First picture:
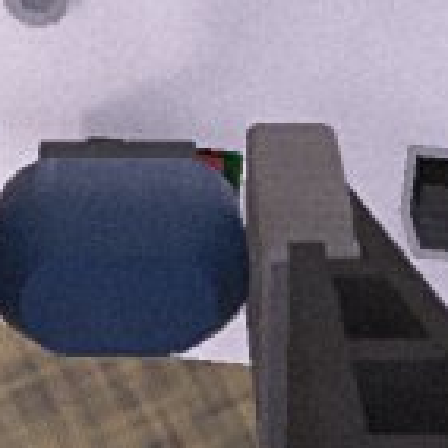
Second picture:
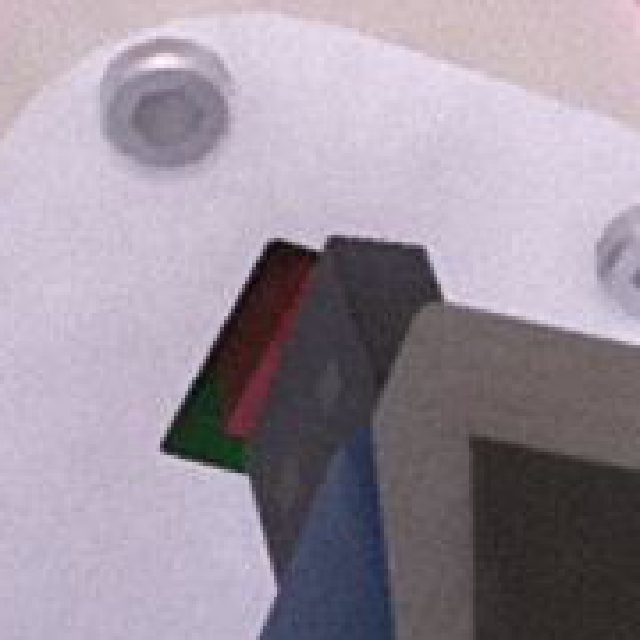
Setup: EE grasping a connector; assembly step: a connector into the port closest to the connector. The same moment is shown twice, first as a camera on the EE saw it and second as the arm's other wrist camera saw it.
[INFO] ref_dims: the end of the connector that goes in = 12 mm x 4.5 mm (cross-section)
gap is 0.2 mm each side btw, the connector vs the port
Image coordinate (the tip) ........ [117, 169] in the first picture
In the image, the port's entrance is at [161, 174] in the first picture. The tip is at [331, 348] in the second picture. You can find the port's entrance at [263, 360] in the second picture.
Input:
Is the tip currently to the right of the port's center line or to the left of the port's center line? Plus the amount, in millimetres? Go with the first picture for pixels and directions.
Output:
3 mm left
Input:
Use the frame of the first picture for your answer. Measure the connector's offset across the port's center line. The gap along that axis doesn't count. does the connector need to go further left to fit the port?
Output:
no
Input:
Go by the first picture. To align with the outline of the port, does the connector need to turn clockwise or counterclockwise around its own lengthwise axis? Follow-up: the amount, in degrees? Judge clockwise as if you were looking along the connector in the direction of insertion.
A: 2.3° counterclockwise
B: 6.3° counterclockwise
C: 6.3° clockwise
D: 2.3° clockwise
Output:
C
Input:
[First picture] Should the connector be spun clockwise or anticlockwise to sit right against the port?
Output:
clockwise
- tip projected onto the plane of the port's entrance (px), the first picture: [117, 153]
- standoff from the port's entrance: 3 mm
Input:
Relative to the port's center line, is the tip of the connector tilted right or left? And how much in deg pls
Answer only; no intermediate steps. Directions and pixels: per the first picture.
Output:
0.4° left
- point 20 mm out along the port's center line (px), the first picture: [167, 294]
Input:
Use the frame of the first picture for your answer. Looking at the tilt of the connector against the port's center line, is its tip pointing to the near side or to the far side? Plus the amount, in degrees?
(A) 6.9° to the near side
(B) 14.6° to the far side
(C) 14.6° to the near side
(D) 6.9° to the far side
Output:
D
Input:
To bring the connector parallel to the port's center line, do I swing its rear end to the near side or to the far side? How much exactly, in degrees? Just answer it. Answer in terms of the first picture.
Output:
6.9° to the far side
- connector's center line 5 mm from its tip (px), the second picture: [357, 430]
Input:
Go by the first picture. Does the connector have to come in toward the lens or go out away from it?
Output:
out
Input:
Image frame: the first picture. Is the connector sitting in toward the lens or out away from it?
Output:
in
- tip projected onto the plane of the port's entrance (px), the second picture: [325, 305]
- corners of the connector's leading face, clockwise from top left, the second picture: [326, 229], [427, 242], [336, 460], [238, 451]
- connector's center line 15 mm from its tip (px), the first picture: [118, 232]
